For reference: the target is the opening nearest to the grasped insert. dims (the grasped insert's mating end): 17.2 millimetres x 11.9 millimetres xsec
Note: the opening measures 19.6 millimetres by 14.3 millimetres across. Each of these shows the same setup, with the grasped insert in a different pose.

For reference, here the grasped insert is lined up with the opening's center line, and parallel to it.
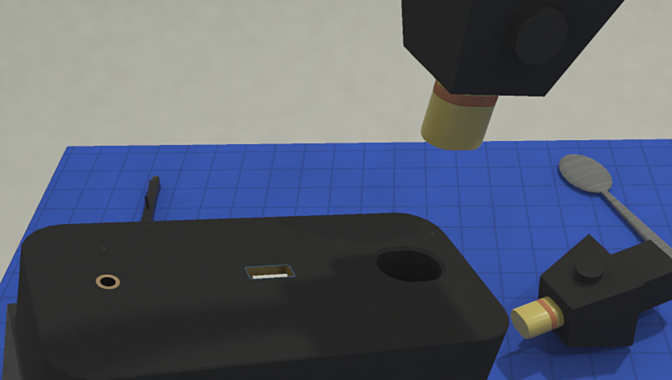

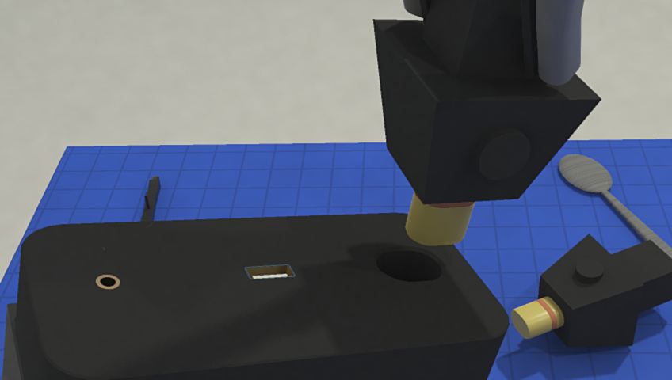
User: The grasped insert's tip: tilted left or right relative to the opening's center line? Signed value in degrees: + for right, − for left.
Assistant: 2
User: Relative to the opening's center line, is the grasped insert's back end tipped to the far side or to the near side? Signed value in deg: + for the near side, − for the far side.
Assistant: 4
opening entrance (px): [410, 263]
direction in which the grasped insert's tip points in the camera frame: [-0.17, 0.82, 0.55]

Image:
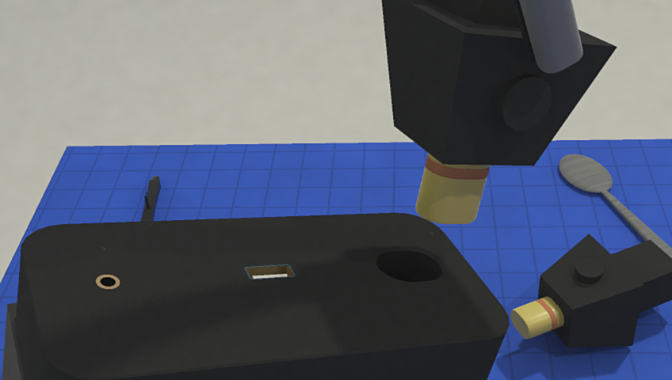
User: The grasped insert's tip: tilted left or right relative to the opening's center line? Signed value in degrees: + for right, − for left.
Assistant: 4
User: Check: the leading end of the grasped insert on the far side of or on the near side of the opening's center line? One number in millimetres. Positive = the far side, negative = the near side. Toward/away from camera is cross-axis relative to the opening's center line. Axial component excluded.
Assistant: -5
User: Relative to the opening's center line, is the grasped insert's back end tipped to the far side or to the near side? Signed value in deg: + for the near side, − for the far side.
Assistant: -8
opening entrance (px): [410, 263]
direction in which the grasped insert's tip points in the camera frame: [-0.19, 0.91, 0.36]
